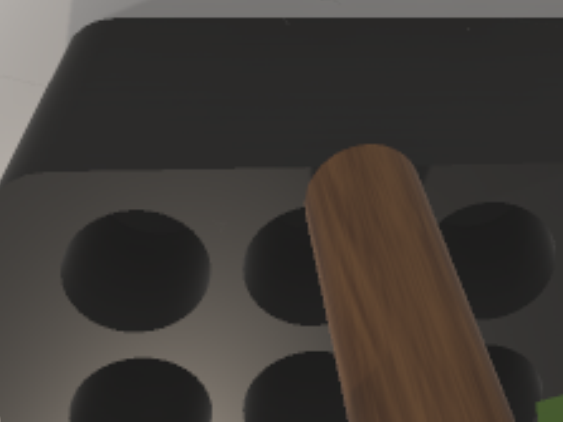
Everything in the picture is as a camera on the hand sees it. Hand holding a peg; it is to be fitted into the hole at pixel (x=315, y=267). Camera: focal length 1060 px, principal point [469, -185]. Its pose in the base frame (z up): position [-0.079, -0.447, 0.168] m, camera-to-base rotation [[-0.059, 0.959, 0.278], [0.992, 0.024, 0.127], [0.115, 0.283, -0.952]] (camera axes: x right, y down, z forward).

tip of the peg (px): [363, 196]
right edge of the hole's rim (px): [386, 263]
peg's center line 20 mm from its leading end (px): [392, 293]
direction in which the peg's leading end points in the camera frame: [-0.27, -0.24, 0.93]
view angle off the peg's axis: 35°
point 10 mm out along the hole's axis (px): [313, 319]
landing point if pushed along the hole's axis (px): [362, 190]
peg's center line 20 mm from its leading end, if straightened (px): [366, 301]
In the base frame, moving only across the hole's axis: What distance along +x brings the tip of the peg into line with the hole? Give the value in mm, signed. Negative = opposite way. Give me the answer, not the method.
+12.4
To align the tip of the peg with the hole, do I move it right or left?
left
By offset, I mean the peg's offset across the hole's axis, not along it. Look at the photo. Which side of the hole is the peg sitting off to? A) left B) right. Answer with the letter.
B
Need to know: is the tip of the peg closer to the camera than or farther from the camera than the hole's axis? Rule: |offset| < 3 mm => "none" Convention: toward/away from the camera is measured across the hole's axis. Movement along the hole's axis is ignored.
closer
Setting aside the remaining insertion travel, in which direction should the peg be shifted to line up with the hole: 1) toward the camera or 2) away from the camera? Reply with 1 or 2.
2
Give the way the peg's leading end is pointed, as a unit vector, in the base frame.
[0.04, -0.15, -0.99]
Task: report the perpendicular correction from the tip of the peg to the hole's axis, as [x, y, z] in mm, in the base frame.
[12.4, -6.3, 0.0]
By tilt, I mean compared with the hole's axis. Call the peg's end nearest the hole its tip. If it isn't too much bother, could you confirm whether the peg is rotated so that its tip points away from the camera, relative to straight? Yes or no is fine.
Yes
